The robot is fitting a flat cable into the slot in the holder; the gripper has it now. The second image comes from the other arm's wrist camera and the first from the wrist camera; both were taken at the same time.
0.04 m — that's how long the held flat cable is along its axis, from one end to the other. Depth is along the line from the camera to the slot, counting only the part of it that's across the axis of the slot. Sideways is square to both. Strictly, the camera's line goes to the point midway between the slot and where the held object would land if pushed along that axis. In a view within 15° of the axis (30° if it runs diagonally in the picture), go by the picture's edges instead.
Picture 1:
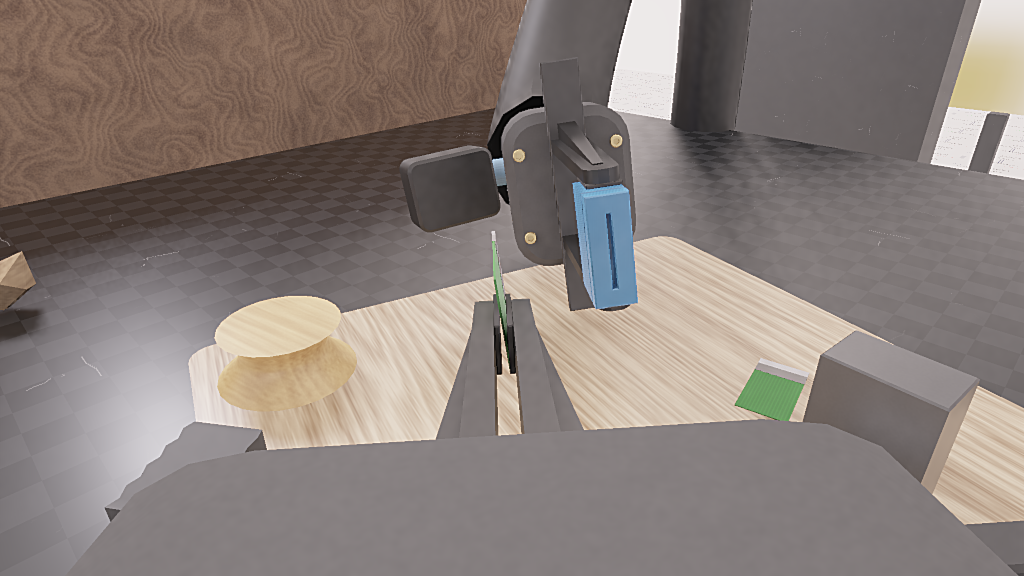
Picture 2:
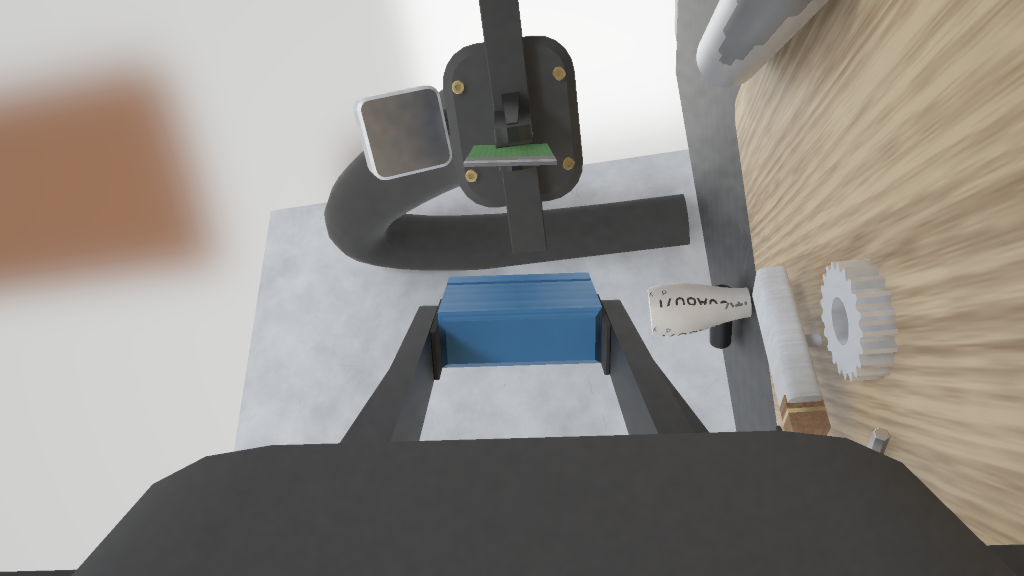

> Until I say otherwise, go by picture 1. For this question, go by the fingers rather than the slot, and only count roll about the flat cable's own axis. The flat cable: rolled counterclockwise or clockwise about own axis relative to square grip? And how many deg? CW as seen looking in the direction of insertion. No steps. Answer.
6° counterclockwise

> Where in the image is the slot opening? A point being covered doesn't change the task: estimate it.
[612, 252]

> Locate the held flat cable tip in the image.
[499, 268]

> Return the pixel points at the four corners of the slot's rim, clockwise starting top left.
[606, 214], [610, 213], [617, 288], [613, 289]

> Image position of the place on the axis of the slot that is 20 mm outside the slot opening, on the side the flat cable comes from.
[628, 275]

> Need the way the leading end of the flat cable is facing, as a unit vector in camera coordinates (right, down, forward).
[-0.04, -0.33, 0.94]

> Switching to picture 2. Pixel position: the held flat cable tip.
[510, 164]

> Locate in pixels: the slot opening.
[519, 298]

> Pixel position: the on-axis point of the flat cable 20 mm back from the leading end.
[510, 153]

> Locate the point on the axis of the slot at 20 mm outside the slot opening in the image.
[518, 272]

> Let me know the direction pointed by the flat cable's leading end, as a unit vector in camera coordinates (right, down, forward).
[0.00, 0.32, -0.95]

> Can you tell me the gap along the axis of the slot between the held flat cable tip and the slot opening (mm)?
3.0

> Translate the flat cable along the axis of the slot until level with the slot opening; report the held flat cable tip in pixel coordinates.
[510, 165]

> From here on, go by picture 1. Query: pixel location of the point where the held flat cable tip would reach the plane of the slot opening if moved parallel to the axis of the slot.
[499, 265]

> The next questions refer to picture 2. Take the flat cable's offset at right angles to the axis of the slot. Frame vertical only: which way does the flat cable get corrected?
Toward the bottom

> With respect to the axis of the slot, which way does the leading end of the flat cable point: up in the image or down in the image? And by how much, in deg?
0°
